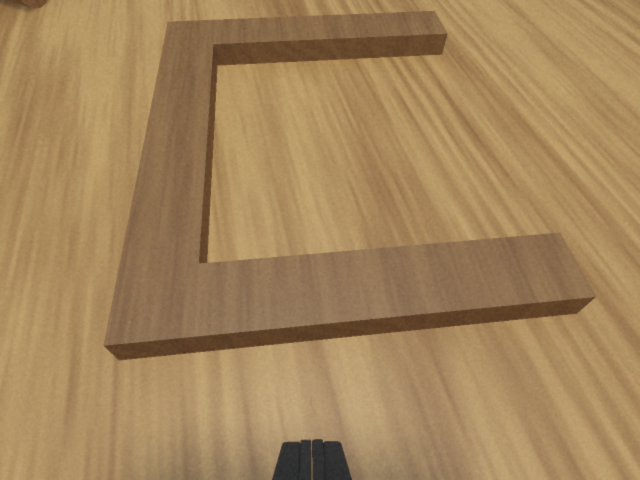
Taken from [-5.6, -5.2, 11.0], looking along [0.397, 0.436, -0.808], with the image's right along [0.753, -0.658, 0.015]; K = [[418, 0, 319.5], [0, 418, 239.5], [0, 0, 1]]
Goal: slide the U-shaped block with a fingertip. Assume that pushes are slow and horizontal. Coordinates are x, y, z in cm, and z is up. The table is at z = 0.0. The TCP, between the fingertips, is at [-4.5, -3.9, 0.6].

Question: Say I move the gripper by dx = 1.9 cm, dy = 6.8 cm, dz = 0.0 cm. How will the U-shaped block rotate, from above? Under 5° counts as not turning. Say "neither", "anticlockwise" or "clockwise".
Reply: clockwise
